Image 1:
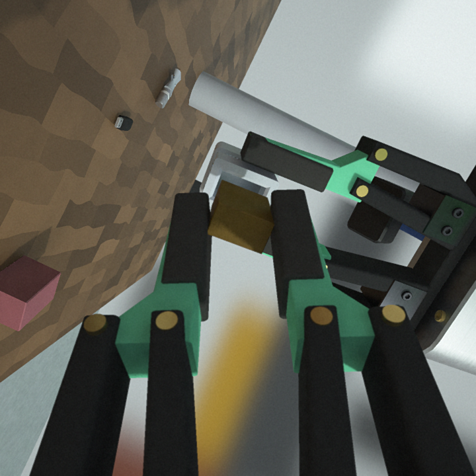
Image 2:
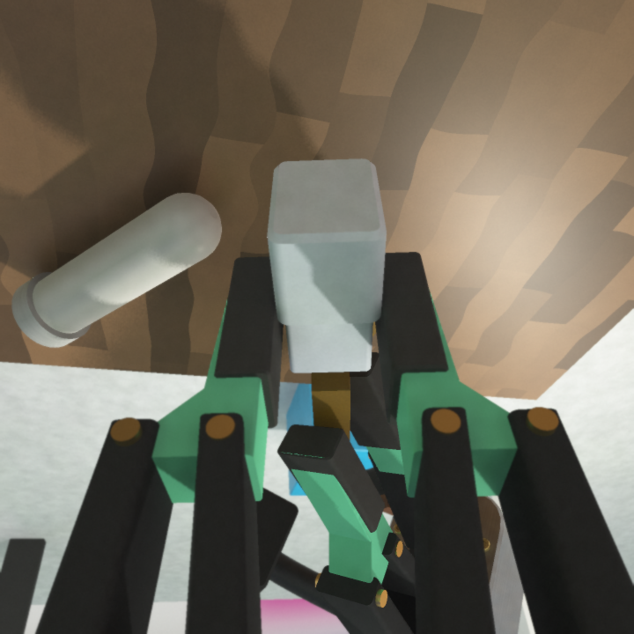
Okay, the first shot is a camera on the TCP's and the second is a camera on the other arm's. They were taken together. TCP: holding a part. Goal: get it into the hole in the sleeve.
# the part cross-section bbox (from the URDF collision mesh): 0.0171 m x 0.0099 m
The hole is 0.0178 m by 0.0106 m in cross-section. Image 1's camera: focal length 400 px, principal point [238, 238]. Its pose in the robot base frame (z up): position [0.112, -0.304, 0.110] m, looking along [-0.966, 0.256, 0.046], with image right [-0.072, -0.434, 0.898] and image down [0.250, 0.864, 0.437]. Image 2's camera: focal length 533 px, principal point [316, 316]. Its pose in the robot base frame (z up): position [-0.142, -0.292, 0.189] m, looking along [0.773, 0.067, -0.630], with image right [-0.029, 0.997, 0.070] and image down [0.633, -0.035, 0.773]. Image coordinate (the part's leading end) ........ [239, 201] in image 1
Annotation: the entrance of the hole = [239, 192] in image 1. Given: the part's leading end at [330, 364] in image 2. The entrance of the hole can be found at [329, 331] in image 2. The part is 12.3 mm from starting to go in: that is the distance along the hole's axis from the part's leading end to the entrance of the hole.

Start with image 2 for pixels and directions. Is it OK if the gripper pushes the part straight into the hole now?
Yes. It's lined up and straight, so slide it straight in.

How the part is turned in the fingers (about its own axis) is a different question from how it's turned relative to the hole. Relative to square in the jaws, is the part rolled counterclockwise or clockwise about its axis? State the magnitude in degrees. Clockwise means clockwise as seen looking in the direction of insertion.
Clockwise, 23.7°
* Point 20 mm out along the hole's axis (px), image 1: [239, 207]
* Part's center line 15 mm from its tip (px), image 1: [240, 213]
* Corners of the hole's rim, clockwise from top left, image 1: [222, 171], [266, 188], [255, 213], [212, 196]
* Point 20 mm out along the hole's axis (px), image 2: [330, 382]
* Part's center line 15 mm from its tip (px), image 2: [331, 398]
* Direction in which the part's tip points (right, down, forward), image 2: [-0.04, -0.71, -0.70]
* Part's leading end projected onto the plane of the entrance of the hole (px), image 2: [329, 331]
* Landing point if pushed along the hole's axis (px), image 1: [239, 192]

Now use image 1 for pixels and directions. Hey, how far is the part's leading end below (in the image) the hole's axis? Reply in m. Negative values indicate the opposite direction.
0.0000

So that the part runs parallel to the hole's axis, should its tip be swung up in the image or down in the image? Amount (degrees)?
0.0°
